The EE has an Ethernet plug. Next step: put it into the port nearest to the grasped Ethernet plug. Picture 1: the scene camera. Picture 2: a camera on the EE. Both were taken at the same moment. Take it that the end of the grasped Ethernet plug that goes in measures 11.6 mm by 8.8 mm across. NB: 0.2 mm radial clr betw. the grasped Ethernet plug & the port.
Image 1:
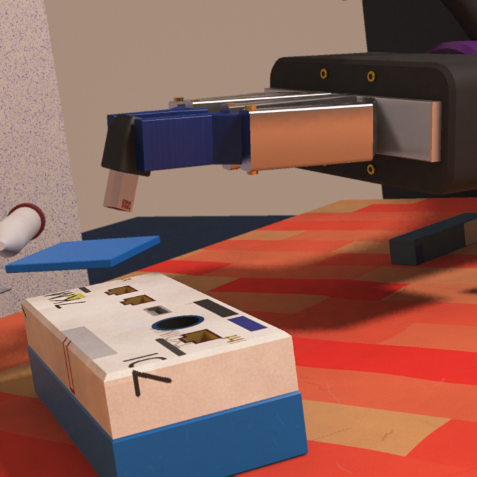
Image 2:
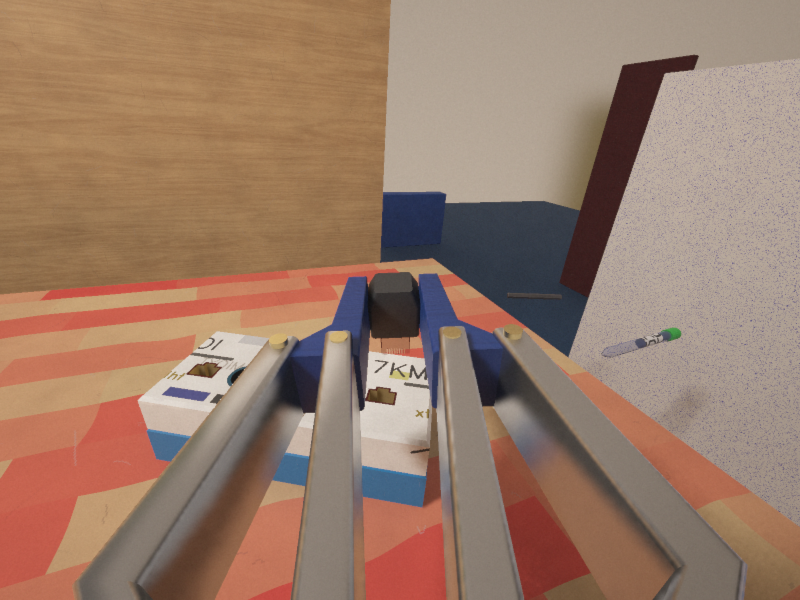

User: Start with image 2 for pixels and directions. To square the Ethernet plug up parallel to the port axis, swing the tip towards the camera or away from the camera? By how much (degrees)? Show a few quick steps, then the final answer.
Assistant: If it were straight, the Ethernet plug would be seen about 56° from end-on
It's seen about 37° from end-on
Its upper end leans 56 - 37 = 19° towards the camera, so its tip points away from the camera
=> 19° towards
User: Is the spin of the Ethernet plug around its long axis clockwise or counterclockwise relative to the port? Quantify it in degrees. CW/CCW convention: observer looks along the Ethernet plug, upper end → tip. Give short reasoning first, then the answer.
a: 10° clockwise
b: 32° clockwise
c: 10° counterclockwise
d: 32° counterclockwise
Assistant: Across its tip, its midline runs from (381, 348) to (409, 347)
Matched to the port, that would run from (382, 346) to (409, 349)
So it's rolled about 10° counterclockwise
=> c
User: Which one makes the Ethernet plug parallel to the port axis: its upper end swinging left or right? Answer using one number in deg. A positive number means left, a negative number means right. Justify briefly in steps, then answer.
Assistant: Tip at (395, 347)
30 mm back along its center line: (393, 296)
If it were straight, that would be at (400, 281)
The difference has a component of 6.0 px left
At about 2.72 px/mm, that's 6.0 / 2.72 = 2.2 mm
Its upper end leans asin(2.2 / 30) = 4° that way, so its tip points right
=> -4
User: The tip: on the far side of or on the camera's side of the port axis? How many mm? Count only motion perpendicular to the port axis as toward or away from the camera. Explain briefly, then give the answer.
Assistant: Image 2: tip at (395, 347), port at (381, 396)
Image 1: tip at (117, 209), port at (122, 290)
Let g be the gap along the axis, d the offset away from image 2's camera, and s the offset to the right in image 2
s ≈ 5.0 mm
In image 2 it looks 19.9 mm out along the axis: 0.74 g + 0.67 d - 0.01 s = 19.9
In image 1 it looks 32.2 mm out along the axis: 0.98 g - 0.07 d + 0.19 s = 32.2
Solving: g = 31.5 mm, d = -5.0 mm
=> 5.0 mm to the camera's side
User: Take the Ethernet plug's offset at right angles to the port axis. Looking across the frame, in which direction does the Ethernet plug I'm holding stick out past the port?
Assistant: To the right.
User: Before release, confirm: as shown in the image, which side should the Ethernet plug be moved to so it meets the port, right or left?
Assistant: Left
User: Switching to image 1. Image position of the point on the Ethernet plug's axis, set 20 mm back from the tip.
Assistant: (127, 159)
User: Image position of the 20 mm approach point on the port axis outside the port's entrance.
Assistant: (115, 241)
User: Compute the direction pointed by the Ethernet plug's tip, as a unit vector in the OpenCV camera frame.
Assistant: [-0.20, 0.98, 0.08]
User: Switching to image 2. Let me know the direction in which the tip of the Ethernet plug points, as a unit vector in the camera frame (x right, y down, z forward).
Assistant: [0.04, 0.70, 0.71]
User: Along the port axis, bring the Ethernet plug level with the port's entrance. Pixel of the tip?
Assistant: (391, 405)
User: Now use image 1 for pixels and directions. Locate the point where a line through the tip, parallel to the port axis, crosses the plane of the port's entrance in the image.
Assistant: (129, 285)
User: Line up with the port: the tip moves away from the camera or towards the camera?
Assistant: Towards
